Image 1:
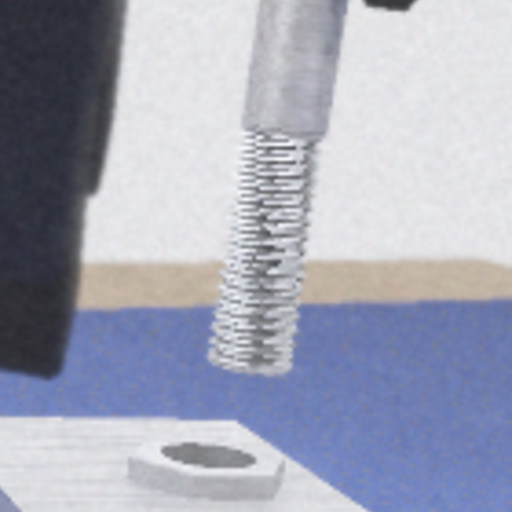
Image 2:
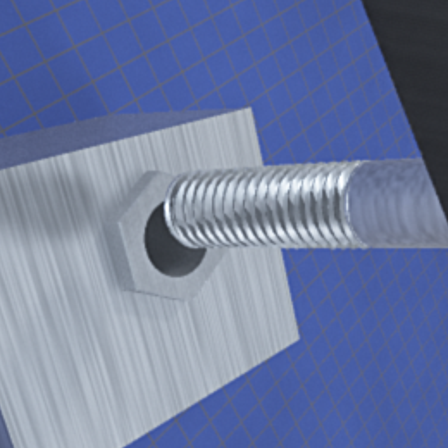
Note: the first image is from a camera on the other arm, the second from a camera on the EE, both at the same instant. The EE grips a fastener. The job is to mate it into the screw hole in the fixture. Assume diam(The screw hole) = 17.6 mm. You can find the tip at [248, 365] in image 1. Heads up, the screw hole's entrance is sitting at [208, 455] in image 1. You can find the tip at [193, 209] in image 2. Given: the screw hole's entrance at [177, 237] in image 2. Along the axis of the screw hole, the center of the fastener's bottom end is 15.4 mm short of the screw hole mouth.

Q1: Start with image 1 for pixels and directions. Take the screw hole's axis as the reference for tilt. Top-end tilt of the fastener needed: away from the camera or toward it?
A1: The top end needs tilting 2° away from the camera.

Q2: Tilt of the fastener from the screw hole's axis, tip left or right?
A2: Left

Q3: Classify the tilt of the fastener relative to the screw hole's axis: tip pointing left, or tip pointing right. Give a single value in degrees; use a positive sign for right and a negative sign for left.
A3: -2

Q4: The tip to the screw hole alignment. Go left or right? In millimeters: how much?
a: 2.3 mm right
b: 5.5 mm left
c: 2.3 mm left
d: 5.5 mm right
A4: b

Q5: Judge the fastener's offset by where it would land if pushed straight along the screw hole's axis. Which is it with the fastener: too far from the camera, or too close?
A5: Too far from the camera, 10.0 mm.
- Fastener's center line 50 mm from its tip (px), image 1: [289, 94]
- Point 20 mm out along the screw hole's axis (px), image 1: [219, 347]
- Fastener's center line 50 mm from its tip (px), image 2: [401, 203]
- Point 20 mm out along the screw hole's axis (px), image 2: [244, 241]
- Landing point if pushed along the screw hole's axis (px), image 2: [141, 208]
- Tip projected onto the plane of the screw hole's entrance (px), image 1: [239, 445]

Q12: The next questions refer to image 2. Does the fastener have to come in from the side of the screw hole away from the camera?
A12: No
